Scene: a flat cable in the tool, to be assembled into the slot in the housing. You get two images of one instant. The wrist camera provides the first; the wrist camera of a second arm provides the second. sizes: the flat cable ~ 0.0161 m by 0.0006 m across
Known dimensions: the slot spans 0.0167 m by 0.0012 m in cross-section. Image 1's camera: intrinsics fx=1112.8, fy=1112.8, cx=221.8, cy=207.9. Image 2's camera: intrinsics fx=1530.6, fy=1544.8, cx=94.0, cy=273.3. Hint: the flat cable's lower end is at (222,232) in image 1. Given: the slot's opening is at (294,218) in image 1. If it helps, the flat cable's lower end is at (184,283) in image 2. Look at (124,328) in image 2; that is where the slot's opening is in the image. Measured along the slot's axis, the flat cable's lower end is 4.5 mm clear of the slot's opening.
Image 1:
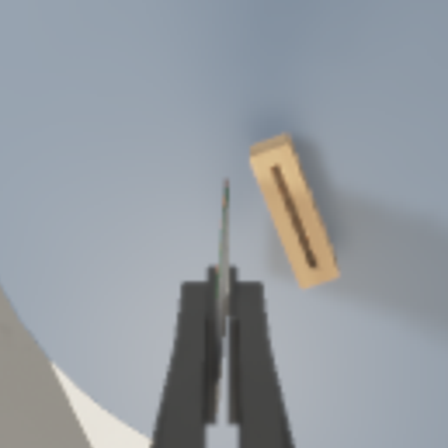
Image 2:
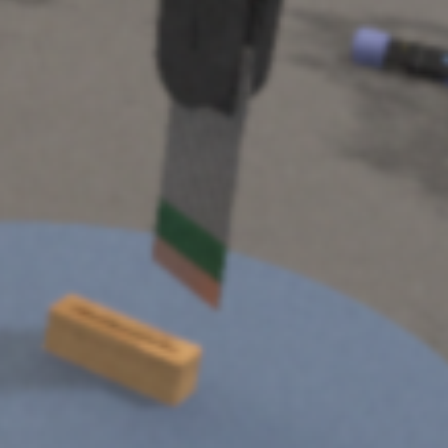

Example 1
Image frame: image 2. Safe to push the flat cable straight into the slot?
No. Tilt the flat cable's back end 2 deg right, pivoting on its tip. Roll it 26 deg counterclockwise, as seen from its back end. Move the flat cable 7 mm left and 7 mm to the near side. Then push it straight in.
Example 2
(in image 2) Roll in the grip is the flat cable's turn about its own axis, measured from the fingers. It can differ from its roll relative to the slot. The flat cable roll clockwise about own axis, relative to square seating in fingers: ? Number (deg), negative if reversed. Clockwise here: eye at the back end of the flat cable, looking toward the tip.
4
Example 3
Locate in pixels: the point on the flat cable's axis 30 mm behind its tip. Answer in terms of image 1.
(222,322)
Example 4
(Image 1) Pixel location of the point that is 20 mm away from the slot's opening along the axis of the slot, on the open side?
(297,270)
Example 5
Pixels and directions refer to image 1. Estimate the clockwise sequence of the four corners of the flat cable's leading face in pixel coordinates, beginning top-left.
(224,178), (228,179), (220,284), (216,283)
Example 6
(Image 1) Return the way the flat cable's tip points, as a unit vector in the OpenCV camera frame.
[0.00, -0.33, 0.95]
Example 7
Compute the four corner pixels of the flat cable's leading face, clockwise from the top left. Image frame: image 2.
(151,259), (154,258), (218,309), (215,310)
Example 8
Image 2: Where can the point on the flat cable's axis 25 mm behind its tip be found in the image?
(205,116)
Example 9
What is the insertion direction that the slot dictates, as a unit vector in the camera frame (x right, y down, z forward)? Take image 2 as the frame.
[-0.13, 0.89, 0.44]
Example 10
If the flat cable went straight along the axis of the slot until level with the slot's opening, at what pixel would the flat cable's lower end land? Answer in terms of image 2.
(179,312)
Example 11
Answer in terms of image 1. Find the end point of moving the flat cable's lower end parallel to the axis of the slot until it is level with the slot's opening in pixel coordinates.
(223,221)
